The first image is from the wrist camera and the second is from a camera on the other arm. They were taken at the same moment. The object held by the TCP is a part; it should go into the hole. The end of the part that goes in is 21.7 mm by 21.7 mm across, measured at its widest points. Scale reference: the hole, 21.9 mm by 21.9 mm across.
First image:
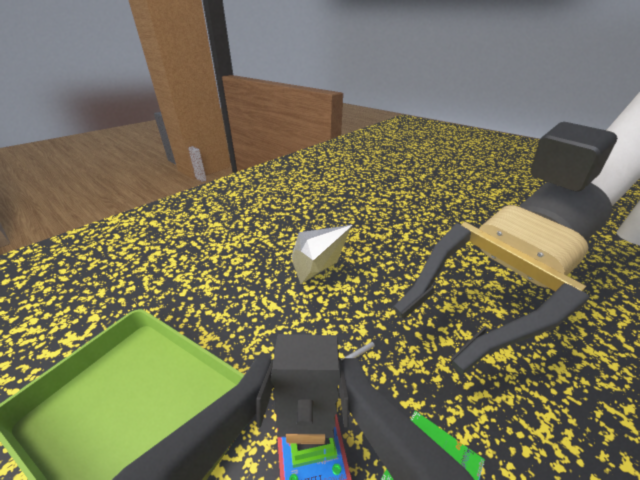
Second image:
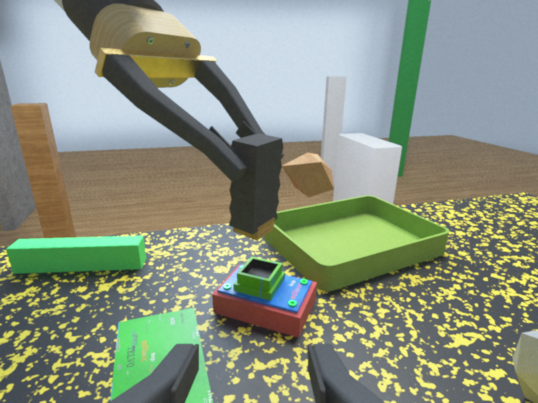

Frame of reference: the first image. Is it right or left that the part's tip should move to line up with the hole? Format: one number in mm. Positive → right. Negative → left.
3.2
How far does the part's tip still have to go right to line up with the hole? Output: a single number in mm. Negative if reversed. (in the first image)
3.2
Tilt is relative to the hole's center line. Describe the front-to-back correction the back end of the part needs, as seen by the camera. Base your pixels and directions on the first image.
Leaning toward the camera
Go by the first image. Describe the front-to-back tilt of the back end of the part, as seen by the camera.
Leaning away from the camera
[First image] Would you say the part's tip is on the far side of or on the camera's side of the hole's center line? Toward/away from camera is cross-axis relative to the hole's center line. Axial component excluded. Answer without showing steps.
Camera's side
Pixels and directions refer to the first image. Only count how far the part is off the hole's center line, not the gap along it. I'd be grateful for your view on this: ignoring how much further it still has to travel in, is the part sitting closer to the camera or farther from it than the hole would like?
closer
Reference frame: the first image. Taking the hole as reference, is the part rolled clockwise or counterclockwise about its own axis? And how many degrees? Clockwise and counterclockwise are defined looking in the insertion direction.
11 degrees clockwise
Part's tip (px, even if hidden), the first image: [306, 424]
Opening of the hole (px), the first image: [311, 429]
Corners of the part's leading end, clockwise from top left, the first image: [290, 406], [323, 407], [323, 443], [287, 443]
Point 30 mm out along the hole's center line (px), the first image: [311, 408]
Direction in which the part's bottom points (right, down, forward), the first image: [-0.03, 0.85, 0.53]
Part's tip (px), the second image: [253, 231]
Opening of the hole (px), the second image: [260, 268]
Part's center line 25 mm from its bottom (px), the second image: [255, 200]
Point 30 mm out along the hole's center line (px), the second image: [260, 232]
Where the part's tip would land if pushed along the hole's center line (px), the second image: [253, 263]
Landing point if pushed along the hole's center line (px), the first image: [306, 442]
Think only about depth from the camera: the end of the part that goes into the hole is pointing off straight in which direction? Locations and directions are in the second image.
Away from the camera
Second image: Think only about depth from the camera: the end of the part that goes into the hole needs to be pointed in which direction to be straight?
Toward the camera
